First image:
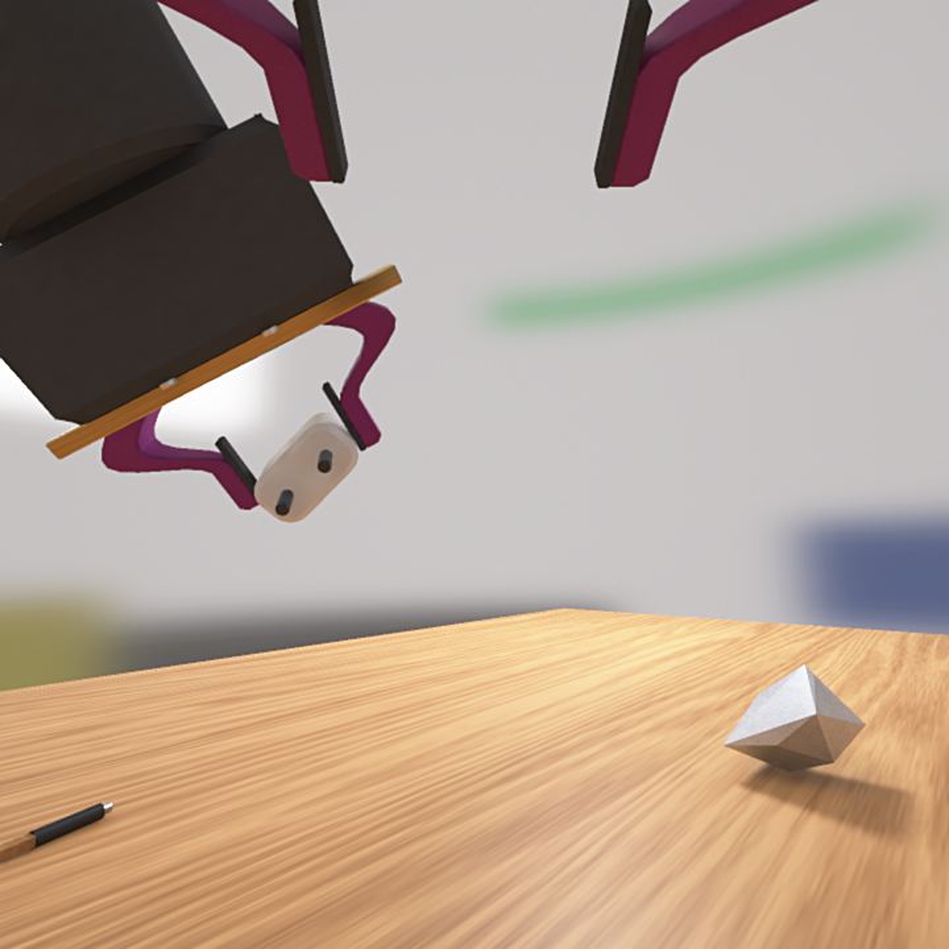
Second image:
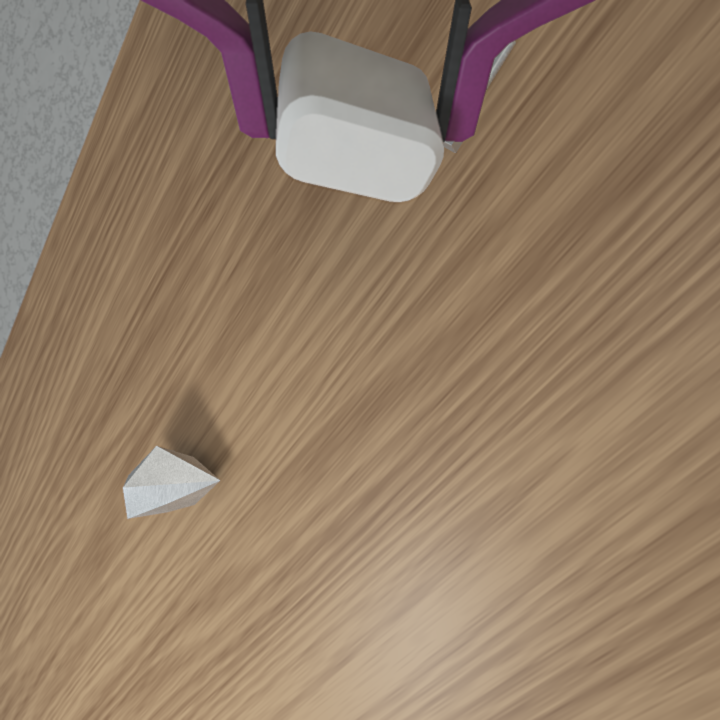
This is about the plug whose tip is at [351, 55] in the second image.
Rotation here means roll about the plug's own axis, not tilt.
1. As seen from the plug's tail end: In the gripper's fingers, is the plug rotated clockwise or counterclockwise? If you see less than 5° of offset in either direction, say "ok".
clockwise

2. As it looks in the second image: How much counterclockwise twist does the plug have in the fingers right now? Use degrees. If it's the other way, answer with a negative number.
-17

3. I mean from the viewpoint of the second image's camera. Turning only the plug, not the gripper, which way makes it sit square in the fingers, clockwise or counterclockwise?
counterclockwise

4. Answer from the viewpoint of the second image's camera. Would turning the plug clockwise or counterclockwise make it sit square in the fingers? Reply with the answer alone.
counterclockwise
